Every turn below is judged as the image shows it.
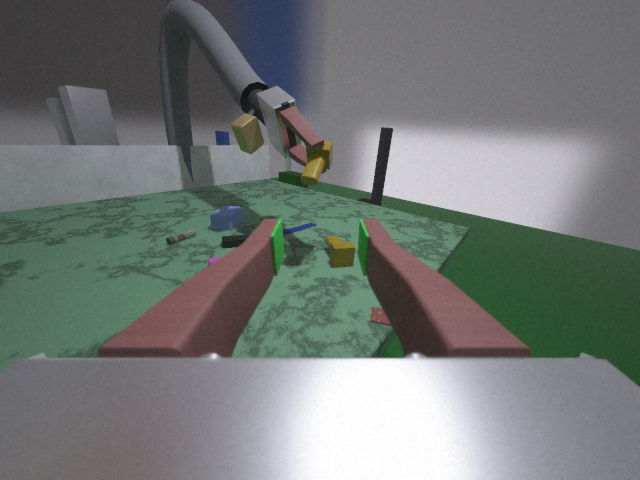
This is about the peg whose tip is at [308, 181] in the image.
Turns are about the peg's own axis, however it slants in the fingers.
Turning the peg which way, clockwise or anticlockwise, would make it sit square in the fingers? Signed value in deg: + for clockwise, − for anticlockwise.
-2.8
